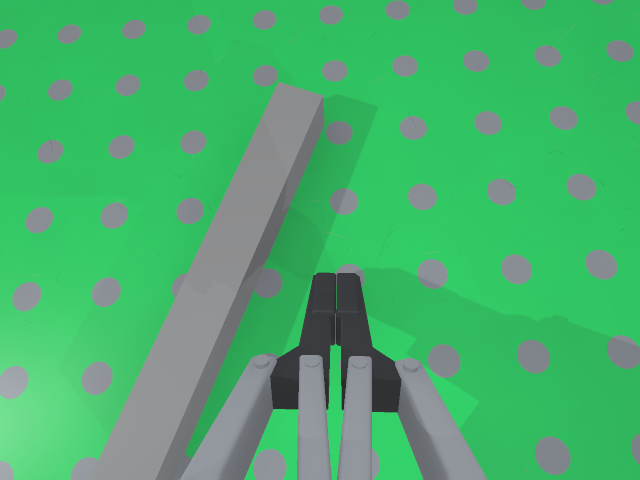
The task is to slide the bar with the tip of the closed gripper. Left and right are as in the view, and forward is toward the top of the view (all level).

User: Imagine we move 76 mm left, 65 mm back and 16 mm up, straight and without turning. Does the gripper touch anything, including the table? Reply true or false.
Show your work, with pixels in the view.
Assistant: Path of the gripper's tip: [336, 288] to [128, 462]
Height above the table: 13 mm to 28 mm
After 56 mm, a finger hits the bar at [203, 367].
Answer: true

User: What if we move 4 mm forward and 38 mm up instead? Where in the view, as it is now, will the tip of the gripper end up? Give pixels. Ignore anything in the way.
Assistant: [336, 261]

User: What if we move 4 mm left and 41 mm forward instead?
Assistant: [327, 201]

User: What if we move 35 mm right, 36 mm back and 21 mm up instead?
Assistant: [435, 378]
